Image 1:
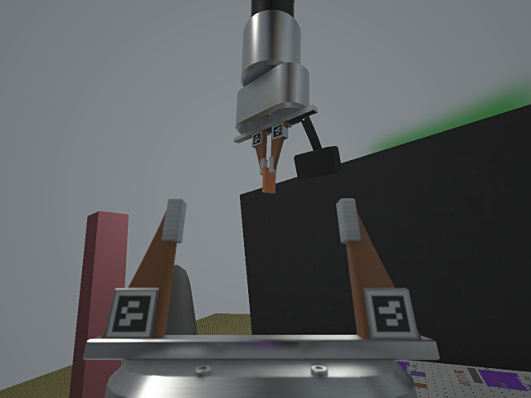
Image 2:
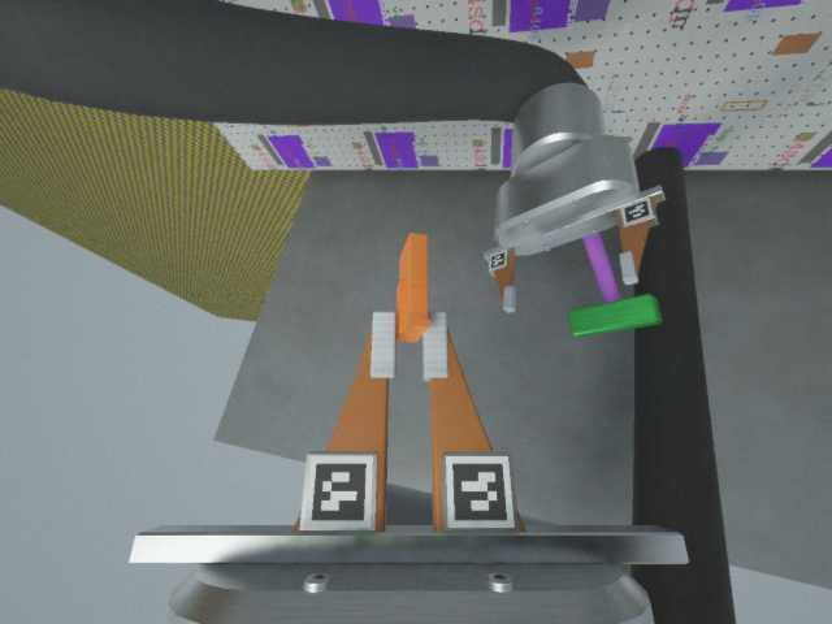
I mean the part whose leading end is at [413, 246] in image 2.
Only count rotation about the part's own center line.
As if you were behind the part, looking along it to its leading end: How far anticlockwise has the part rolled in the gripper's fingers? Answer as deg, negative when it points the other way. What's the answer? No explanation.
-13
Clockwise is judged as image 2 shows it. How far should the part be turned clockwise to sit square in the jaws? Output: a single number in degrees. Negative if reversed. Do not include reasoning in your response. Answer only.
-13
